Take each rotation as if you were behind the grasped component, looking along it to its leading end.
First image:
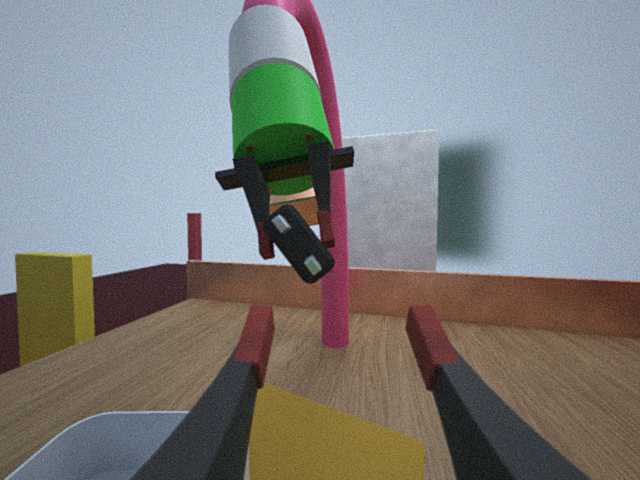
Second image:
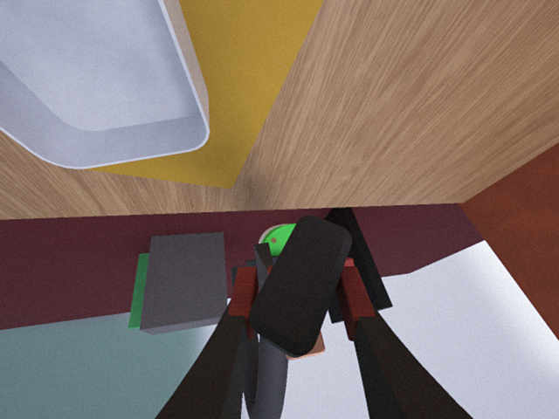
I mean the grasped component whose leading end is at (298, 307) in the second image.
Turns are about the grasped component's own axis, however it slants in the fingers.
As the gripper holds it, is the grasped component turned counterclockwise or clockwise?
clockwise
